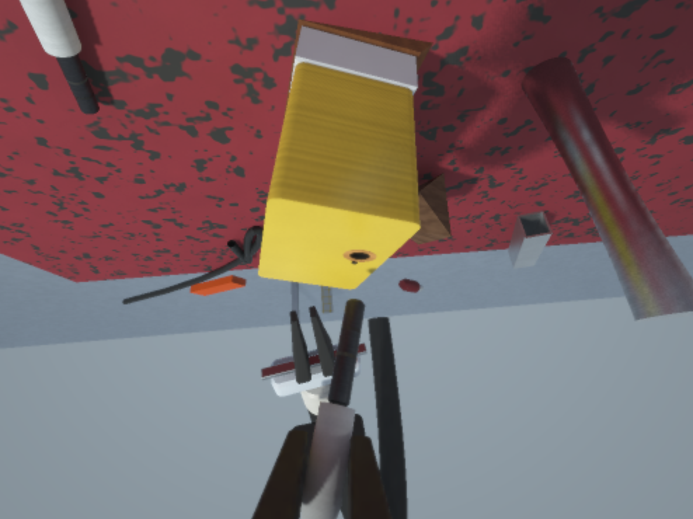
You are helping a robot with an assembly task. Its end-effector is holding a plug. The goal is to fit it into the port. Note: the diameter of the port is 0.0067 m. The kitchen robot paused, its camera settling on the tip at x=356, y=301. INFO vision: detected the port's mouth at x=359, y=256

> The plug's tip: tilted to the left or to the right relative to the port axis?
right

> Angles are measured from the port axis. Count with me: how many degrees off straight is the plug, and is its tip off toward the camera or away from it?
4 degrees, away from the camera.

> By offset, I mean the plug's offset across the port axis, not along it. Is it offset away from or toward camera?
Away

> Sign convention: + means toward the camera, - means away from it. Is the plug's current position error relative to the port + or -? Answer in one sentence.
The error is -.
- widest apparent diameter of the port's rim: 21 px
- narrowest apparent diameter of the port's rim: 7 px
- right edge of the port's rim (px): x=370, y=256
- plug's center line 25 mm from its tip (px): x=341, y=385
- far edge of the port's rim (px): x=359, y=259
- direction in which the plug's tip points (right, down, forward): [0.20, -0.81, 0.55]
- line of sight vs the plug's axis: 73°
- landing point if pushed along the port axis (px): x=357, y=265
